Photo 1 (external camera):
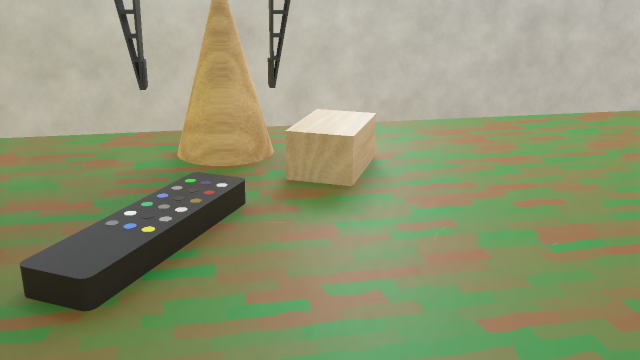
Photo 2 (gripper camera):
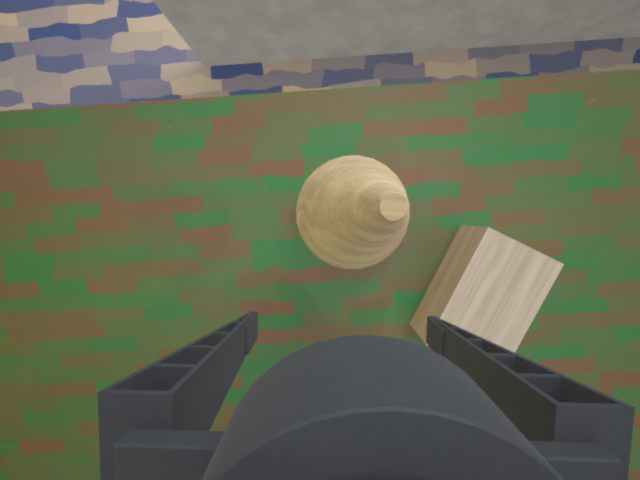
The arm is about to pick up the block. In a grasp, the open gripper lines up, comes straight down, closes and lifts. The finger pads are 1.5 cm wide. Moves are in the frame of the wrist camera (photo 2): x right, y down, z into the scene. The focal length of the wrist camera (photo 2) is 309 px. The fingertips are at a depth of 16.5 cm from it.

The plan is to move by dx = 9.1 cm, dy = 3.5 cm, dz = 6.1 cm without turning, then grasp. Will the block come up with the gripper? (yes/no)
no
